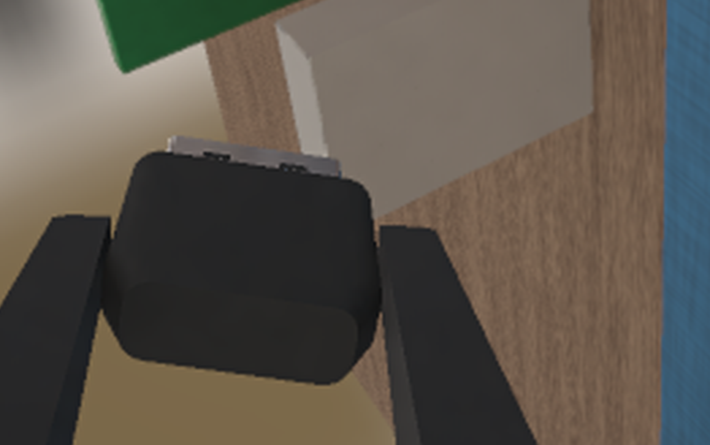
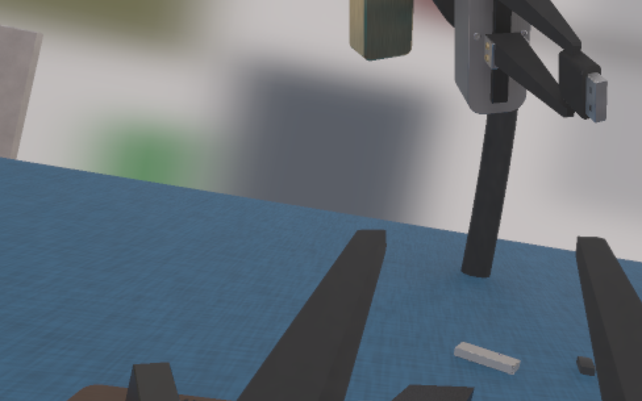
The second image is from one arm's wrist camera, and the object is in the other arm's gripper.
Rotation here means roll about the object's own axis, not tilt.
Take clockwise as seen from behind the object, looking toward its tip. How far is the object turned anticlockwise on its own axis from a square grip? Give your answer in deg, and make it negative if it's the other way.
-6
